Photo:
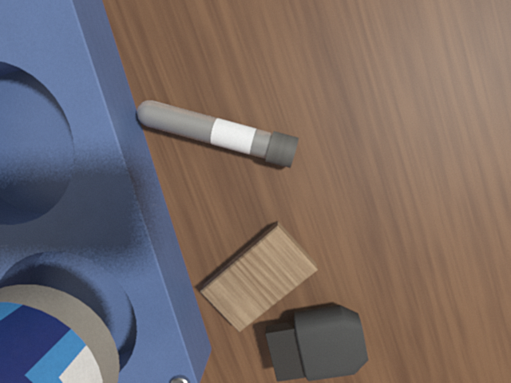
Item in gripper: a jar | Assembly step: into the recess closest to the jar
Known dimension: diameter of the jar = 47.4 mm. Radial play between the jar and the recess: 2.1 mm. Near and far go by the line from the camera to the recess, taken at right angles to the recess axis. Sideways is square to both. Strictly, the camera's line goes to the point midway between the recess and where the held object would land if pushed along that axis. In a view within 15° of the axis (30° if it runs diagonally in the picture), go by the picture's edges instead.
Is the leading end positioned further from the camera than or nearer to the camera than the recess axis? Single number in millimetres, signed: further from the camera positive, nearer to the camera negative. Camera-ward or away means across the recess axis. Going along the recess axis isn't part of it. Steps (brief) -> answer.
Leading end at (41,356), recess at (64,322)
Gap along the axis ≈ 17.0 mm
Pushed straight in, it lands at (77,324)
Its miss has a component of 8.1 px nearer to the camera
Scale that way ≈ 2.53 px/mm
Offset = 8.1 / 2.53 = 3.2 mm
=> -3.2
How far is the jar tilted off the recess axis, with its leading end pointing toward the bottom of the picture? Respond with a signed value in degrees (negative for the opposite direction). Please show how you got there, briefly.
Leading end at (41,356)
10 mm back along its center line: (16,381)
If it were straight, that would be at (13,381)
The difference has a component of 1.7 px toward the bottom of the picture
At about 3.81 px/mm, that's 1.7 / 3.81 = 0.4 mm
Its rear end leans asin(0.4 / 10) = 2° that way, so its leading end points toward the top of the picture
=> -2
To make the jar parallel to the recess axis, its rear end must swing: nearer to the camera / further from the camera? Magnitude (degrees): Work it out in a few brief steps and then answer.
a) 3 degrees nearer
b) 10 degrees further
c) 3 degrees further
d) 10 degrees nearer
If it were straight, the jar would be seen about 49° from end-on
It's seen about 46° from end-on
Its rear end leans 49 - 46 = 3° nearer to the camera, so its leading end points further from the camera
=> c
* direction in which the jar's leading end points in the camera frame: [0.00, -0.18, 0.98]
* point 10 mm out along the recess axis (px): (43,340)
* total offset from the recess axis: 4.7 mm
